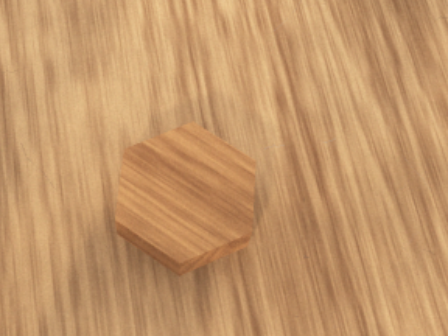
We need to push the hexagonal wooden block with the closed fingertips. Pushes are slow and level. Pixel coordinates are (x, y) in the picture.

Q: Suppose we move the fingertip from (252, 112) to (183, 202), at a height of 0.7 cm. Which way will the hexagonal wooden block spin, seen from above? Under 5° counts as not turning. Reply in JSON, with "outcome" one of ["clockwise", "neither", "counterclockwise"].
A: {"outcome": "neither"}
